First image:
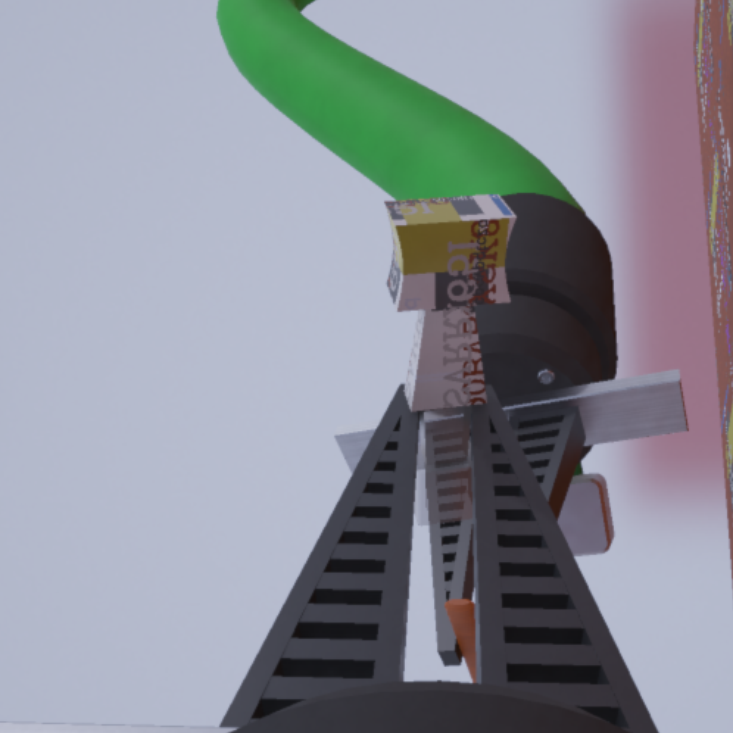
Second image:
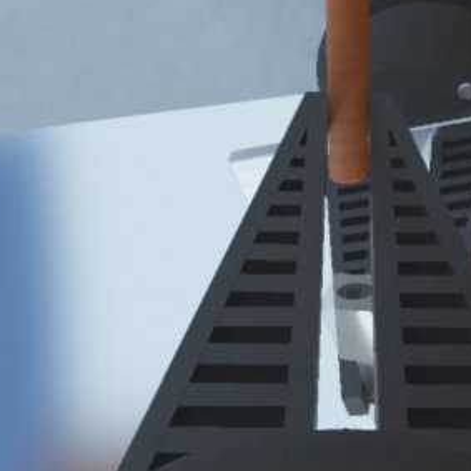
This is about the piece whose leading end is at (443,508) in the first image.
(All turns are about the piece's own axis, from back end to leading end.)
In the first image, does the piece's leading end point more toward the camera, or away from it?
away
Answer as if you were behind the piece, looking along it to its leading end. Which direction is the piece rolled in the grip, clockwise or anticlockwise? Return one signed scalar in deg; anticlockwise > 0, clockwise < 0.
13
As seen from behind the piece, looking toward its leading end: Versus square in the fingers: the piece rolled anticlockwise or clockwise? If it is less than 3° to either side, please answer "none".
anticlockwise
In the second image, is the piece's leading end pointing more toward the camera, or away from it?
toward
